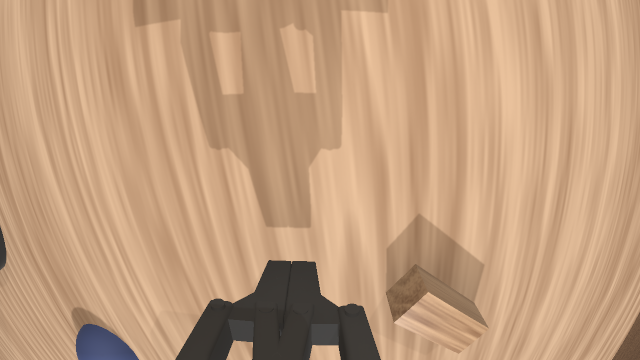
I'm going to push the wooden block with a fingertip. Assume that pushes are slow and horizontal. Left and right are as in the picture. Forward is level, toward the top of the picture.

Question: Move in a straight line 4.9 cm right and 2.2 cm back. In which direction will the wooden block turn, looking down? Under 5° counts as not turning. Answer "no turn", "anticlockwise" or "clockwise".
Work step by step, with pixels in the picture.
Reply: The push goes from (292, 271) to (408, 308).
In the picture, it goes mostly right.
The center of mass is at (439, 312). Projected to the push's height, it's at (441, 317).
The push's line passes through the center of mass.
Pushing right, through the center of mass, slides it with almost no turn.
Answer: no turn

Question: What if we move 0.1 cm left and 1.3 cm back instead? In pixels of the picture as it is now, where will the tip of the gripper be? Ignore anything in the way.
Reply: (290, 296)
